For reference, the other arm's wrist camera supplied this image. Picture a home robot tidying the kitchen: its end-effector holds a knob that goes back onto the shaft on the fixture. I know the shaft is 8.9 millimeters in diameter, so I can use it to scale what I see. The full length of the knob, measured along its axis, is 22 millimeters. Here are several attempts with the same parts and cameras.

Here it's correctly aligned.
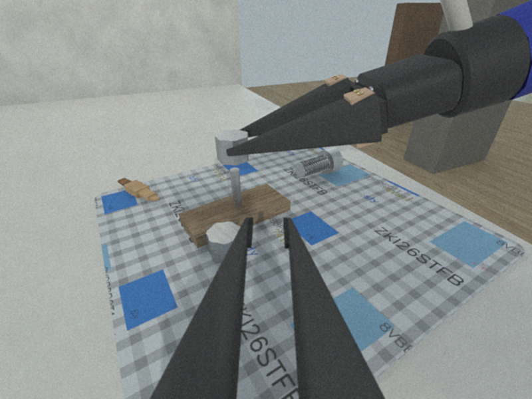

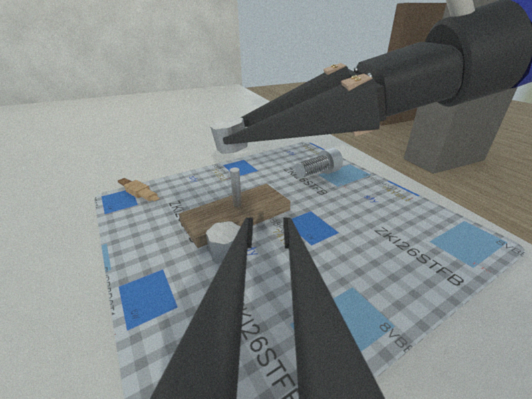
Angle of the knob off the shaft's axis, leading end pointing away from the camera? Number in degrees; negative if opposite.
-2

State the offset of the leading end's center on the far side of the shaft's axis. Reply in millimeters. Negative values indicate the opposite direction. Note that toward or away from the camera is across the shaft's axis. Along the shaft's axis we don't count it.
3.4
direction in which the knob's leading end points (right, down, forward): [0.18, 0.83, 0.53]

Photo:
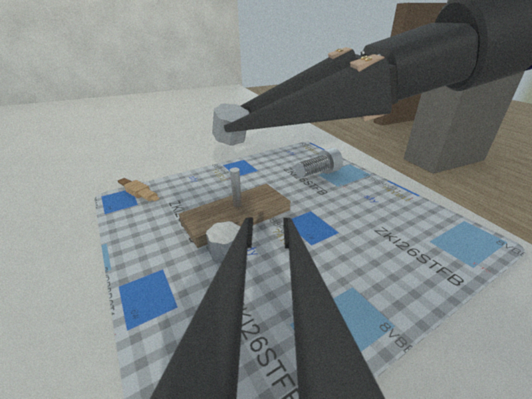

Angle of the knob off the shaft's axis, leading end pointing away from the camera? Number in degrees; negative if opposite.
16

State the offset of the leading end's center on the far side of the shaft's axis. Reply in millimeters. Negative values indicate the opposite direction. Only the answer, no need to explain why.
1.1
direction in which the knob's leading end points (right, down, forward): [-0.20, 0.67, 0.72]

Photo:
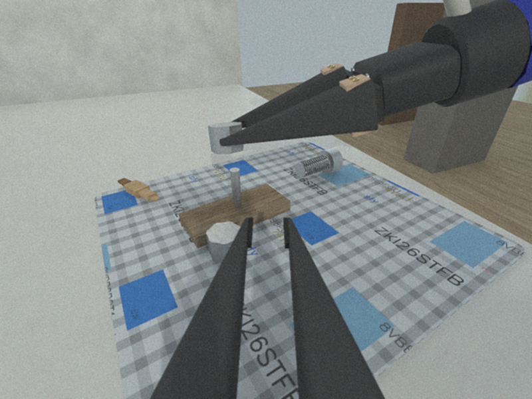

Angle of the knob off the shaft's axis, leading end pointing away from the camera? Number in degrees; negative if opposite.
-10

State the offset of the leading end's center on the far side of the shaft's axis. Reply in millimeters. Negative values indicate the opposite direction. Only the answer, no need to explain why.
-2.0
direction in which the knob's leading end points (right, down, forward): [0.06, 0.92, 0.39]

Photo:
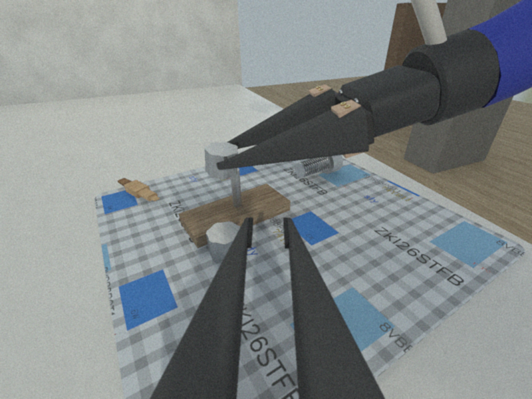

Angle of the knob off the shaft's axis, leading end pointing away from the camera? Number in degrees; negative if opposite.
3

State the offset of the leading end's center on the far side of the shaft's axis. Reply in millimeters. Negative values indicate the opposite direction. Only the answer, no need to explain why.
-4.3
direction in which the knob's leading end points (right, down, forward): [-0.10, 0.81, 0.57]

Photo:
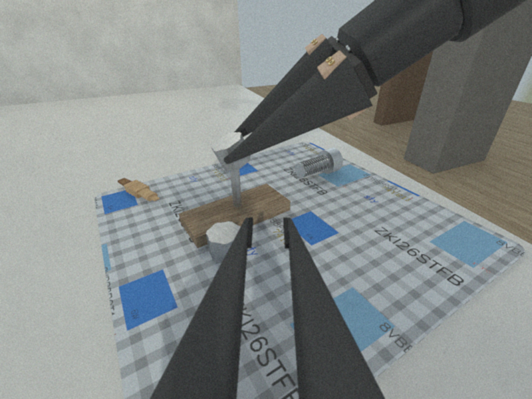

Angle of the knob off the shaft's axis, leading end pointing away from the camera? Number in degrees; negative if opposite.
4
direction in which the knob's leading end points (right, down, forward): [0.36, 0.72, 0.60]

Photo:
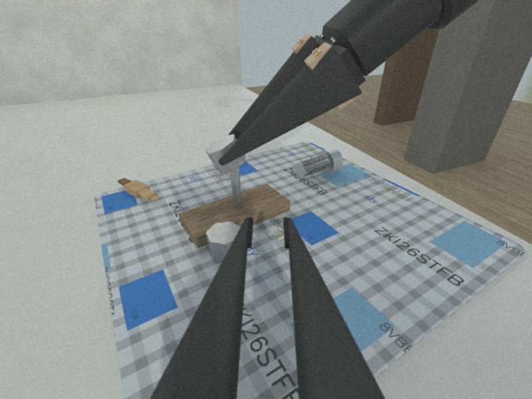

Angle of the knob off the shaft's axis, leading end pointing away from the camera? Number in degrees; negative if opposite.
1

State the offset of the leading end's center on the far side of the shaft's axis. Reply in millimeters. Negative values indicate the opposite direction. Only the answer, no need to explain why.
-1.8
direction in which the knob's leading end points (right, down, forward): [0.41, 0.73, 0.55]

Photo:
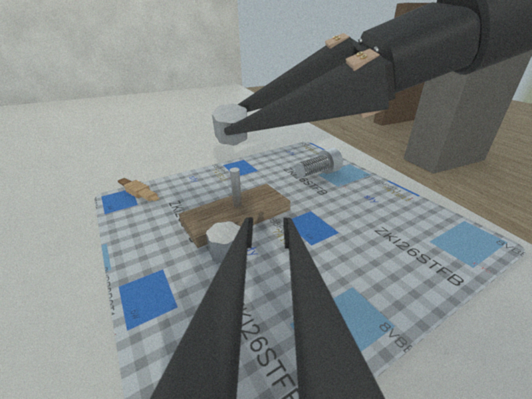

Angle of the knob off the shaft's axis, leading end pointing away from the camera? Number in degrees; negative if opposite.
17

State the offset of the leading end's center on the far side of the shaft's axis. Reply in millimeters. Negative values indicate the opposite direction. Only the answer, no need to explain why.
3.8
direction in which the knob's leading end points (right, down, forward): [-0.01, 0.65, 0.76]
